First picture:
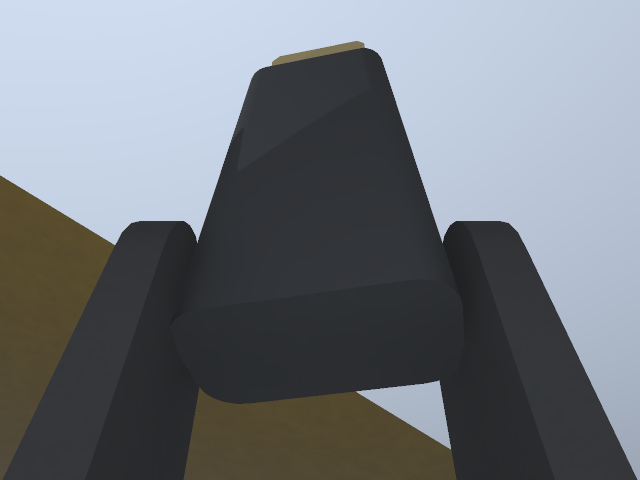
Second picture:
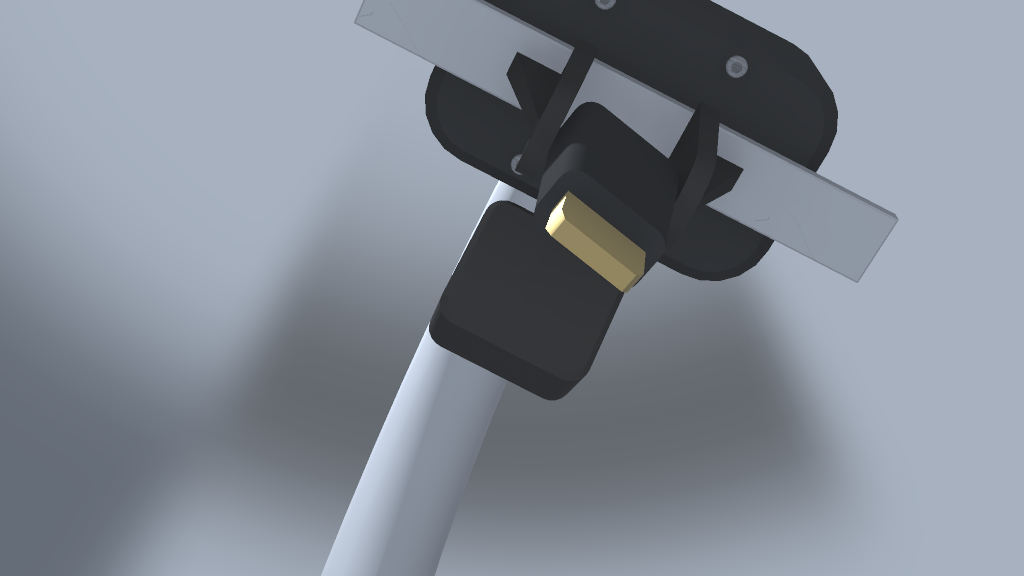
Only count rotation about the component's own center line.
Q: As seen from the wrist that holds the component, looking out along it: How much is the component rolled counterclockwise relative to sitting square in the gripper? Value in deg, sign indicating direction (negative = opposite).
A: 11.6

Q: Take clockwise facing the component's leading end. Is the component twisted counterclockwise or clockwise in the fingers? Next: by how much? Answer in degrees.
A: clockwise, 11.6°
